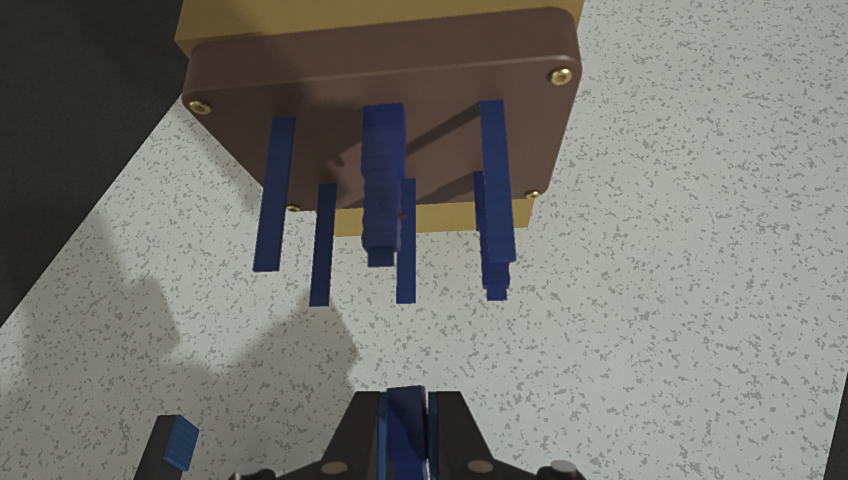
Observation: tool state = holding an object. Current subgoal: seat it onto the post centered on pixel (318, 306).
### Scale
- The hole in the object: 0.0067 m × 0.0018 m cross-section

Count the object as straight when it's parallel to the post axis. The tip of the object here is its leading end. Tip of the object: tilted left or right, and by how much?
Left by 4°
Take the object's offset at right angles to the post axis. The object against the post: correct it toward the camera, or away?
away
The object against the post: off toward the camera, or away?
toward the camera
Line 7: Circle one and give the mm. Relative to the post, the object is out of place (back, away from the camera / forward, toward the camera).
Forward, toward the camera, 6.6 mm
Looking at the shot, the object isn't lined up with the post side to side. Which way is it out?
Right
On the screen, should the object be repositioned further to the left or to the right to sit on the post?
It should be repositioned further to the left.
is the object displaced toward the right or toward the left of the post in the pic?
toward the right
